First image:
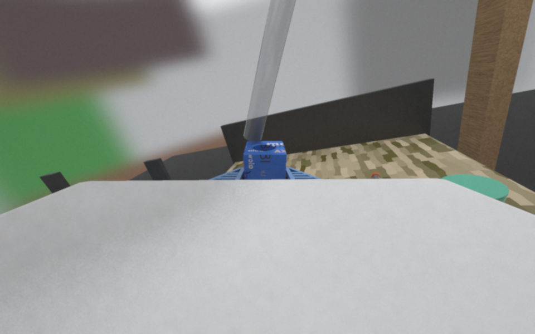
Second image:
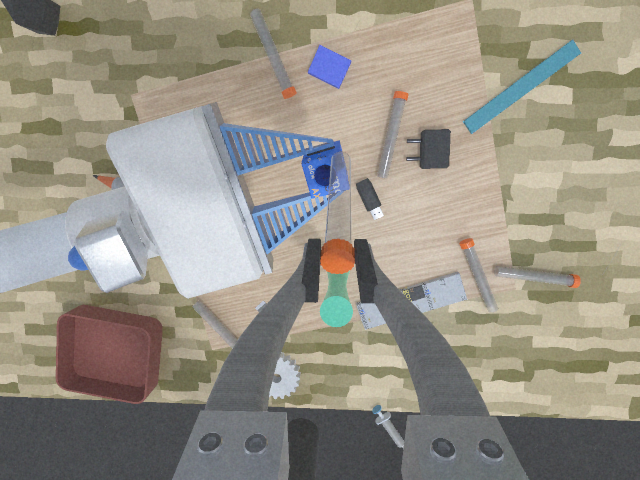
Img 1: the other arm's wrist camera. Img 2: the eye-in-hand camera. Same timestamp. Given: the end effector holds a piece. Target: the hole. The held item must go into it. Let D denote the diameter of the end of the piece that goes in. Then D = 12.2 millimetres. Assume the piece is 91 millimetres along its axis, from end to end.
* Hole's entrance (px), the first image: (263, 146)
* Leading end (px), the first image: (252, 138)
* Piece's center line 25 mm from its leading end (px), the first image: (260, 101)
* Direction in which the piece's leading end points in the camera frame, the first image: [-0.24, 0.84, 0.48]
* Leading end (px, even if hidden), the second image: (340, 159)
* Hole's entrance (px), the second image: (325, 175)
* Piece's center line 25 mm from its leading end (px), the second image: (340, 181)
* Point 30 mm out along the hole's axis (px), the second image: (324, 190)
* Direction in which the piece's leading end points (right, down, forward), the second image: [0.06, -0.65, 0.76]
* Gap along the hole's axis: 1.9 mm
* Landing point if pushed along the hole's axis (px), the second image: (340, 159)
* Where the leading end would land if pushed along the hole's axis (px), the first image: (252, 141)

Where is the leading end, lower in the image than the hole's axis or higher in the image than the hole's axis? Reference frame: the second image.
Higher

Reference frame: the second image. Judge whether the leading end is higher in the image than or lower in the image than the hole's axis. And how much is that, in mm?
10.8 mm higher

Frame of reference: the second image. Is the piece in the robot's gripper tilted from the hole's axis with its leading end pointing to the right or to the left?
Right

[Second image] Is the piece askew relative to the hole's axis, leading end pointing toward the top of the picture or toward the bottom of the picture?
Up

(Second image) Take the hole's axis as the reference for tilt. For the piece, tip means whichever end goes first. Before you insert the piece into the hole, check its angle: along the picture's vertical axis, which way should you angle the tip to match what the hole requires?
Down
